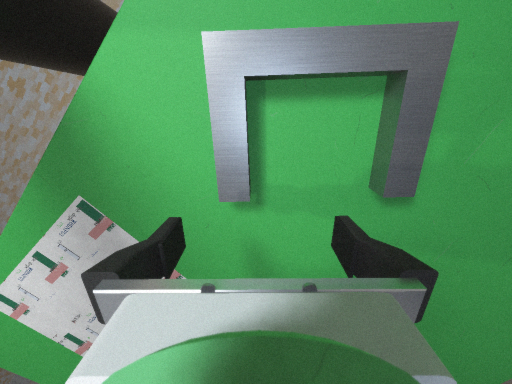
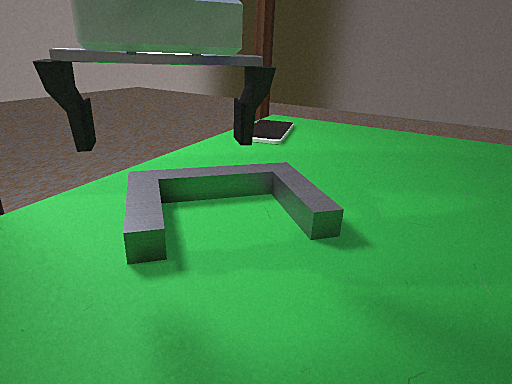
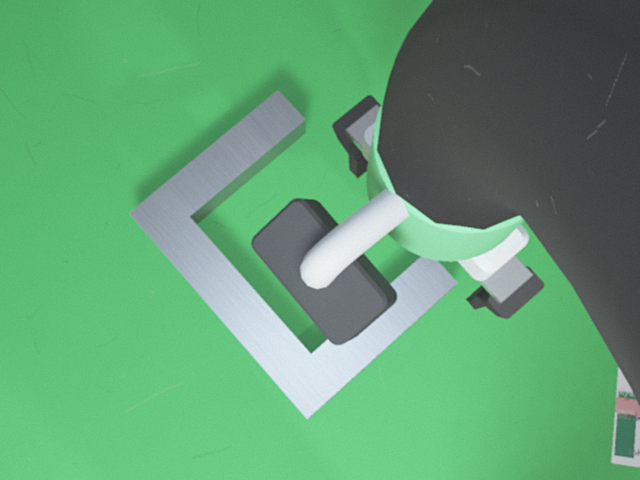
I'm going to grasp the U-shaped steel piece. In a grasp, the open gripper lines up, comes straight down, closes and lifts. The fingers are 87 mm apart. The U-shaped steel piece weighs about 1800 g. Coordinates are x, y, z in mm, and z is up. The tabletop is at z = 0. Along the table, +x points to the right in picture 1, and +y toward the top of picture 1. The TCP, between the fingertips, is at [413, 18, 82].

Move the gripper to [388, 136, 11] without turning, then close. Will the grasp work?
No

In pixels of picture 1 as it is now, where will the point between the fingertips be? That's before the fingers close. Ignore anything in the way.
[221, 30]

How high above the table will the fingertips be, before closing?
11 mm

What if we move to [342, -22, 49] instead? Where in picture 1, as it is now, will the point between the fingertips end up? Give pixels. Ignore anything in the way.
[168, 253]

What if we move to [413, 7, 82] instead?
[258, 247]

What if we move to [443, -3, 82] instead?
[305, 261]

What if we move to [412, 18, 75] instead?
[256, 225]
